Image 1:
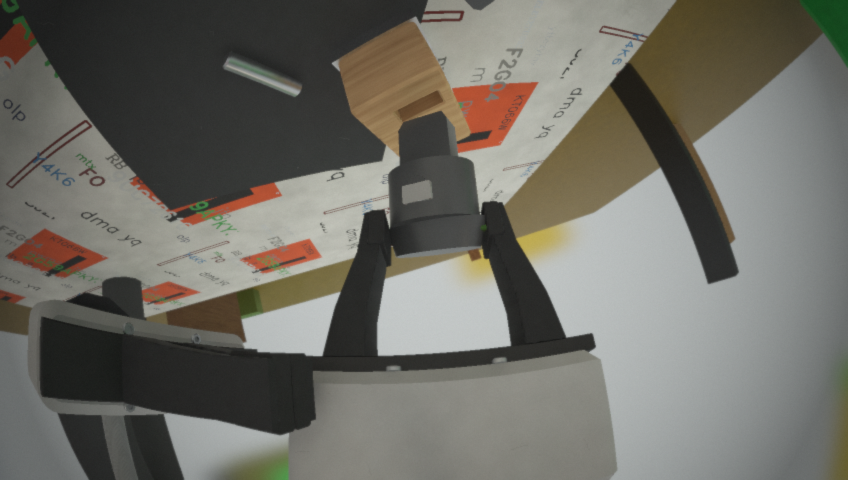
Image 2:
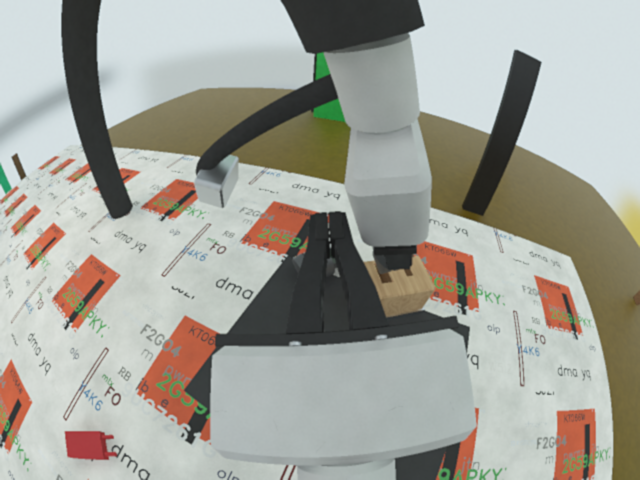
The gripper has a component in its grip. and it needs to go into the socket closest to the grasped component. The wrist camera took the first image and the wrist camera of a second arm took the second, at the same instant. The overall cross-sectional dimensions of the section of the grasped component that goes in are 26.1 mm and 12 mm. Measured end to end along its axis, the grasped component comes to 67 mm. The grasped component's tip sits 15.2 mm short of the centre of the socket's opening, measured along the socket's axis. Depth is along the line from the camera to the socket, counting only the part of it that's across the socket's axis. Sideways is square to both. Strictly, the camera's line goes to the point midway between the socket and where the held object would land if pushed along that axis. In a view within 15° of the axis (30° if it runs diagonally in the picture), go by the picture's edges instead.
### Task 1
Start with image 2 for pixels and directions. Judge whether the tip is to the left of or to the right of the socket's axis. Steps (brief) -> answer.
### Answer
Tip at (380, 263), socket at (383, 272)
Gap along the axis ≈ 15.2 mm
Pushed straight in, it lands at (376, 272)
Its miss has a component of 6.3 px to the left
Scale that way ≈ 0.91 px/mm
Offset = 6.3 / 0.91 = 6.9 mm
Answer: left

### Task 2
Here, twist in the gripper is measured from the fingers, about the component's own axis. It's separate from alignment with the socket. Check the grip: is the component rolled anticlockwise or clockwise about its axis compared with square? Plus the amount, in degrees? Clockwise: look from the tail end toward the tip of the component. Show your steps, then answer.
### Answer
Across its tip, its midline runs from (376, 254) to (383, 272)
Square in the fingers, that would run from (380, 254) to (379, 272)
So it's rolled about 23° anticlockwise
Answer: anticlockwise, 23°

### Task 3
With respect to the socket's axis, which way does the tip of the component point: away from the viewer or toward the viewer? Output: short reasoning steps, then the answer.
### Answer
If it were straight, the component would be seen about 44° from end-on
It's seen about 32° from end-on
Its tail end leans 44 - 32 = 12° toward the viewer, so its tip points away from the viewer
Answer: away

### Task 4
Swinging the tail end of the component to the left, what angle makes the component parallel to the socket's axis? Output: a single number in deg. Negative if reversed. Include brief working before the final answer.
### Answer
Tip at (380, 263)
10 mm back along its center line: (383, 259)
If it were straight, that would be at (382, 257)
The difference has a component of 1.5 px to the right
At about 0.98 px/mm, that's 1.5 / 0.98 = 1.5 mm
Its tail end leans asin(1.5 / 10) = 9° that way, so its tip points to the left
Answer: 9

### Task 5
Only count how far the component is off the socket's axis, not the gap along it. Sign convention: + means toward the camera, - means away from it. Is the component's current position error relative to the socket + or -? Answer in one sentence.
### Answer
The error is +.

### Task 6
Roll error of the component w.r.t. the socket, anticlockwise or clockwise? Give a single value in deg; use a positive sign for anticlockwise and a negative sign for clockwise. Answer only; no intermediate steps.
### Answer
6

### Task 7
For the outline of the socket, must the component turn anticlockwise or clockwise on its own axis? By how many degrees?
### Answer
clockwise, 6°
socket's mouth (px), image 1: (419, 107)
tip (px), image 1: (425, 120)
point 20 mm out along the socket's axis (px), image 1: (431, 135)
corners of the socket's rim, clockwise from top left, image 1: (394, 112), (437, 91), (444, 102), (402, 123)
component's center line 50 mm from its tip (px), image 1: (433, 214)
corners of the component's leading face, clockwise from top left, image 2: (372, 255), (380, 254), (387, 271), (379, 273)
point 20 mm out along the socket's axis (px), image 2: (388, 260)
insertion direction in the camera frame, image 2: [-0.06, 0.72, 0.69]
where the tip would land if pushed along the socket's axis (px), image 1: (416, 99)
